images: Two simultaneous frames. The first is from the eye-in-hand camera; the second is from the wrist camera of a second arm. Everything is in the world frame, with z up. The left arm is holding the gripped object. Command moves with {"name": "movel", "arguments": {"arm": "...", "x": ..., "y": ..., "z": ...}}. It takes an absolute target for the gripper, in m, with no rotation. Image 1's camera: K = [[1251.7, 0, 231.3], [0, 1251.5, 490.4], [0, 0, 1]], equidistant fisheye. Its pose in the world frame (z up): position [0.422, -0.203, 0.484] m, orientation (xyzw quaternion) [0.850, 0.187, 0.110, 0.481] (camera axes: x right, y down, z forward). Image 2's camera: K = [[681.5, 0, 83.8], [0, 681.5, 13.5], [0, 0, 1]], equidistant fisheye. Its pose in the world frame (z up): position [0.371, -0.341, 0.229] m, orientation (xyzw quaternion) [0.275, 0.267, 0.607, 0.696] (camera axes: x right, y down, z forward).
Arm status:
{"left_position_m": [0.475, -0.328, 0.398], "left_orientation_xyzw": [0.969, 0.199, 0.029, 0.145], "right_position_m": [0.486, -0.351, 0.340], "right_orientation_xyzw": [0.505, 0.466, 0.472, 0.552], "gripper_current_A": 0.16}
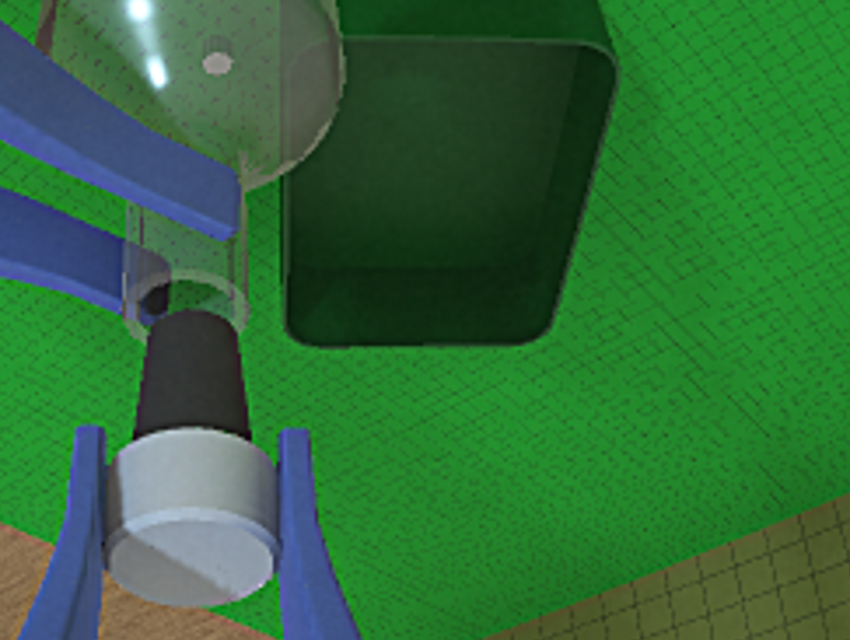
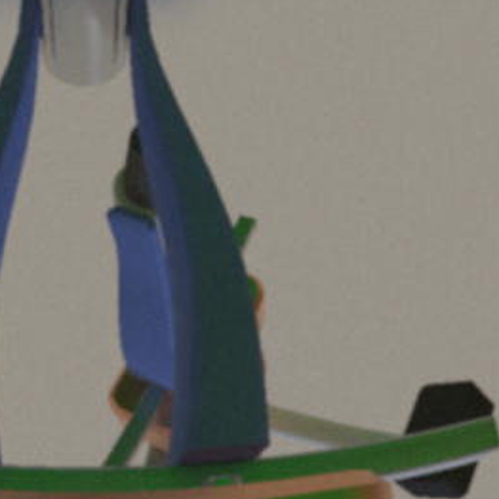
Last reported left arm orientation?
[0.969, 0.199, 0.029, 0.145]
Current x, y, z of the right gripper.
[0.486, -0.351, 0.340]
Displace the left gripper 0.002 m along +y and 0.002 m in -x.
{"name": "movel", "arguments": {"arm": "left", "x": 0.473, "y": -0.326, "z": 0.398}}
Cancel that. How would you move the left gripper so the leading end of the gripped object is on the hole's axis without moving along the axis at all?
{"name": "movel", "arguments": {"arm": "left", "x": 0.482, "y": -0.347, "z": 0.399}}
